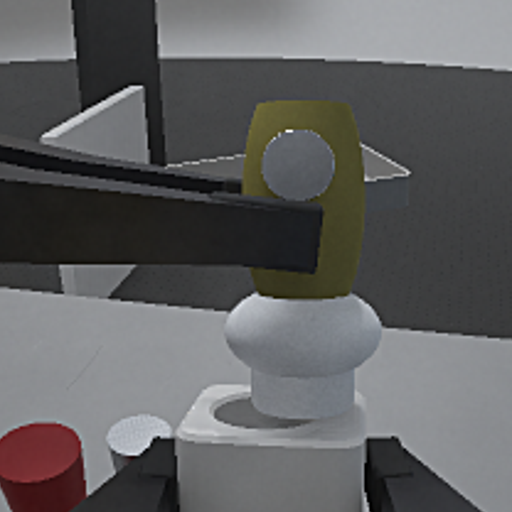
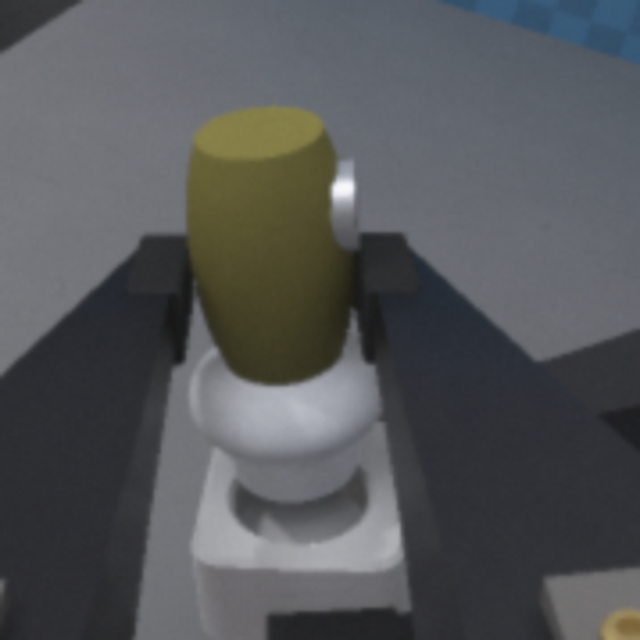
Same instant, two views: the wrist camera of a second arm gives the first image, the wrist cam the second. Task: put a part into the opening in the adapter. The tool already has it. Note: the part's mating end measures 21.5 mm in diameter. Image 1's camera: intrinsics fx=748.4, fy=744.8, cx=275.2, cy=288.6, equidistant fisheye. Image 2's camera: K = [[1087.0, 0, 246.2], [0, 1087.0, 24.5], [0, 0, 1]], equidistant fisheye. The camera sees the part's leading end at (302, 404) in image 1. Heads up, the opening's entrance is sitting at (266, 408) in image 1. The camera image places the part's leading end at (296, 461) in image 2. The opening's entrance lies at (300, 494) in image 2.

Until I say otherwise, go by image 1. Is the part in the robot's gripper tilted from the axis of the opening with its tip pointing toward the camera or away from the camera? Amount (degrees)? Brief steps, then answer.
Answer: If it were straight, the part would be seen about 71° from end-on
It's seen about 73° from end-on
Its back end leans 73 - 71 = 2° away from the camera, so its tip points toward the camera
=> 2 deg toward
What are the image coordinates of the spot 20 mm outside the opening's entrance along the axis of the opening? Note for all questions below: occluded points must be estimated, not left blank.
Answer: (266, 315)
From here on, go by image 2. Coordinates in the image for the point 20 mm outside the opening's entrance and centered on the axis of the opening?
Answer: (296, 400)
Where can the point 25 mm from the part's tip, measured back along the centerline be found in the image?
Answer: (282, 343)
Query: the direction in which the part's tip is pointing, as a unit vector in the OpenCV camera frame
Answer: [0.11, 0.95, 0.30]
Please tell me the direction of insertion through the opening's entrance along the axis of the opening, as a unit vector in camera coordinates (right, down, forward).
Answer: [0.06, 0.95, 0.30]
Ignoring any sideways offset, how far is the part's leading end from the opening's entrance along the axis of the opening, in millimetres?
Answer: 0.8 mm
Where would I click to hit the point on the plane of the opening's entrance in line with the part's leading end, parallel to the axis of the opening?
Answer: (296, 465)
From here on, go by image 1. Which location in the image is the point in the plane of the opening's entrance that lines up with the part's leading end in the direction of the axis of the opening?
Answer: (302, 408)
